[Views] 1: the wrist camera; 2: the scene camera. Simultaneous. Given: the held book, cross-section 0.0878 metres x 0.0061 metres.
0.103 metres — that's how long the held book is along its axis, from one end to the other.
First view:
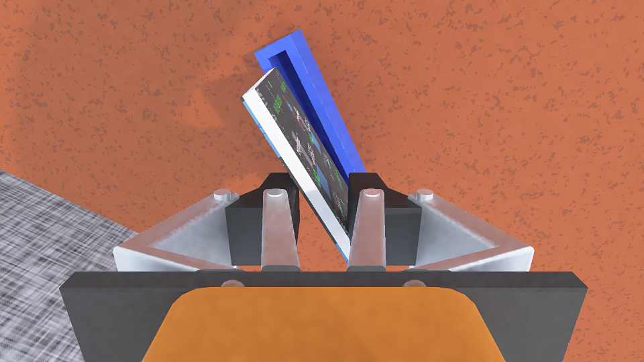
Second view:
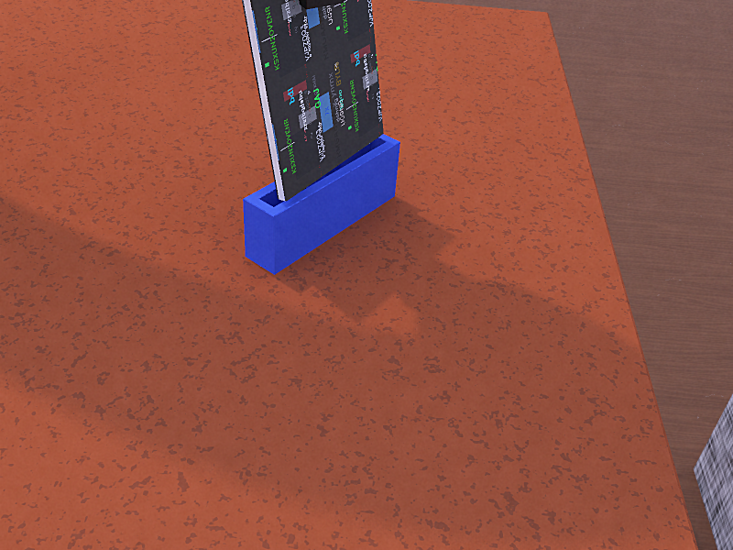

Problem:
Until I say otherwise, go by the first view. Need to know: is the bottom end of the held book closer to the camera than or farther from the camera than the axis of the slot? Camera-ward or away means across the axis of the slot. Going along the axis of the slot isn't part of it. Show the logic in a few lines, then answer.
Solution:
The first view: leading end at (312, 137), slot at (314, 129)
The second view: leading end at (333, 164), slot at (326, 168)
Let g be the gap along the axis, d the offset away from the first view's camera, and s the offset to the right in the first view
s ≈ 0.5 mm
In the first view it looks 4.5 mm out along the axis: 0.33 g + 0.94 d = 4.5
In the second view it looks 2.3 mm out along the axis: 0.84 g + 0.04 d + 0.54 s = 2.3
Solving: g = 2.2 mm, d = 4.0 mm
So: farther

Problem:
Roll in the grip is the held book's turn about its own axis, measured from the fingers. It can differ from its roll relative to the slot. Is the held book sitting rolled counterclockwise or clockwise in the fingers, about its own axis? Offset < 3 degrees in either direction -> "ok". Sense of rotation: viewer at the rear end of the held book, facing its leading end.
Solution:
counterclockwise

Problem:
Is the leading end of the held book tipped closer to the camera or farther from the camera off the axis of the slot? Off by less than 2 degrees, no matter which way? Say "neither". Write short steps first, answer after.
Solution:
Leading end at (312, 137)
50 mm back along its center line: (316, 163)
If it were straight, that would be at (299, 173)
The difference has a component of 14.7 px closer to the camera
At about 1.96 px/mm, that's 14.7 / 1.96 = 7.5 mm
Its rear end leans asin(7.5 / 50) = 9° that way, so its leading end points farther from the camera
So: farther

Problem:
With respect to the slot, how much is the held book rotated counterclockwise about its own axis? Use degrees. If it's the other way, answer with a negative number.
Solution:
4

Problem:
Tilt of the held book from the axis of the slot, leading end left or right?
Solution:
left

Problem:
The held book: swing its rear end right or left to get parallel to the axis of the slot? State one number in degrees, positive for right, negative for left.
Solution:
-7

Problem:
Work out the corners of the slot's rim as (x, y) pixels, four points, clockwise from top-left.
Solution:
(268, 58), (285, 49), (354, 191), (338, 196)

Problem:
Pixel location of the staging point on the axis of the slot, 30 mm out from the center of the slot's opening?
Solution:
(307, 148)

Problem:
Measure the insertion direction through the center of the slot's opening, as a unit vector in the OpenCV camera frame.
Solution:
[0.09, -0.44, 0.89]

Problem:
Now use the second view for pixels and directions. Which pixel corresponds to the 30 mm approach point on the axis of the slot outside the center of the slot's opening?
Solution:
(328, 119)

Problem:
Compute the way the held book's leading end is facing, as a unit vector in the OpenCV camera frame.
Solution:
[0.10, 0.82, 0.56]

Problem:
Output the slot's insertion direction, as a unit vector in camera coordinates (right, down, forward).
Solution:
[-0.06, 0.76, 0.64]

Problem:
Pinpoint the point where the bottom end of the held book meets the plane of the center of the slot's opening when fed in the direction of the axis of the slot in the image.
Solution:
(333, 167)

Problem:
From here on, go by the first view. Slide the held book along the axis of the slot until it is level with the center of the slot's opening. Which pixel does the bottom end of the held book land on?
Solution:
(312, 136)

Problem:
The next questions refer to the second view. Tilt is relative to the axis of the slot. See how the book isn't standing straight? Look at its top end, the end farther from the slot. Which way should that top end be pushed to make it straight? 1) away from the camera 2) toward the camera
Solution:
2

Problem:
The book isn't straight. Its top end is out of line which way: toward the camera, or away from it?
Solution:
away

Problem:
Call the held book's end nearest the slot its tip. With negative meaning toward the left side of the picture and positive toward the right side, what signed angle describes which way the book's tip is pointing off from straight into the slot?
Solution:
+9°

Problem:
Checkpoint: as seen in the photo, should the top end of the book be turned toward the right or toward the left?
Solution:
right
